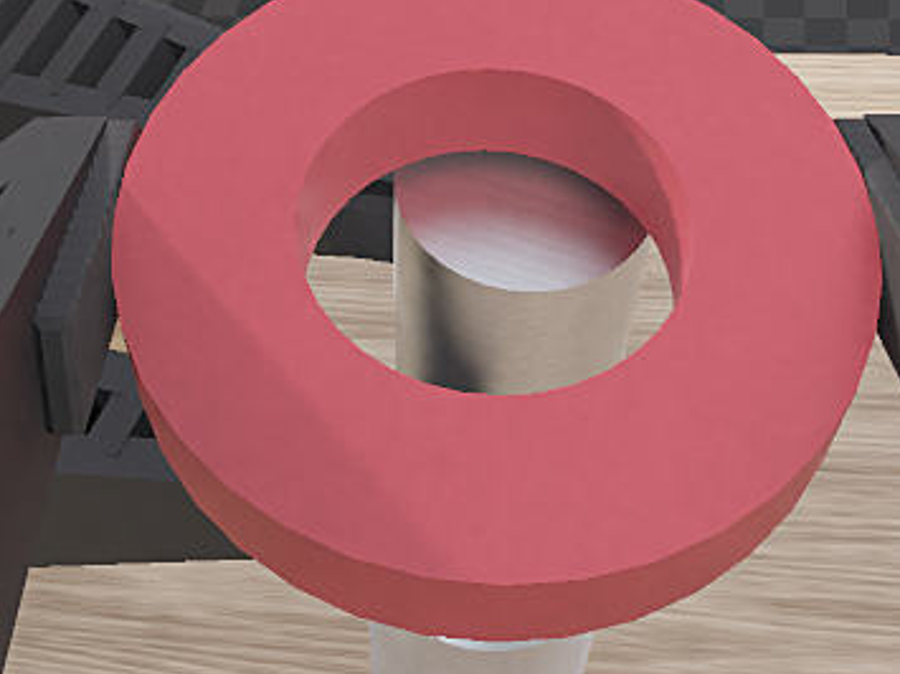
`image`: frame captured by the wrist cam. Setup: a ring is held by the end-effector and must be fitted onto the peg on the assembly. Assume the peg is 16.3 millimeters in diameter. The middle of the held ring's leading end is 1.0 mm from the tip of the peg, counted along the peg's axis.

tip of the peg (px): [526, 179]
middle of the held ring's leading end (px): [487, 296]
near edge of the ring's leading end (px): [452, 641]
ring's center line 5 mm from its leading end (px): [491, 247]
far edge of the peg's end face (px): [535, 78]
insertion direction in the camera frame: [0.00, 0.60, 0.80]
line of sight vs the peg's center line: 37°
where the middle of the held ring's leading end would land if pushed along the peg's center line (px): [487, 305]
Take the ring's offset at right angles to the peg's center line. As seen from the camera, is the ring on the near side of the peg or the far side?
near
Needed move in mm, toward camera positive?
-9.3 mm
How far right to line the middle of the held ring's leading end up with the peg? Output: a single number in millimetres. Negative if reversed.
1.6
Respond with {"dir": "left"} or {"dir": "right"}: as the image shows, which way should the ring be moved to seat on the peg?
{"dir": "right"}
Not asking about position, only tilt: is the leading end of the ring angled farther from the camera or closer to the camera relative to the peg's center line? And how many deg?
0°
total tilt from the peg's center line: 0°
